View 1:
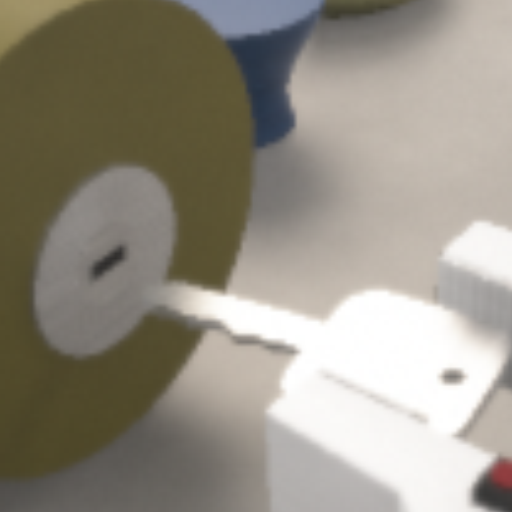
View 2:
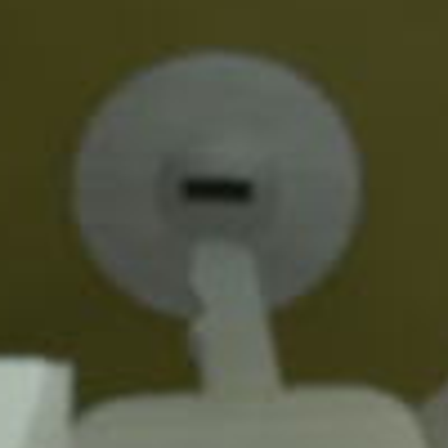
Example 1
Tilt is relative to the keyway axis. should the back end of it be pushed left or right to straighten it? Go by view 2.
left

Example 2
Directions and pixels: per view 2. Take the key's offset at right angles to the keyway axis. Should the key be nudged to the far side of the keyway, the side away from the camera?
No

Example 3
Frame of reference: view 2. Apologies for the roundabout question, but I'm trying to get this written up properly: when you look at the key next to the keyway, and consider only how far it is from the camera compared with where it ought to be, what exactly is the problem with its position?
It's too far from the camera
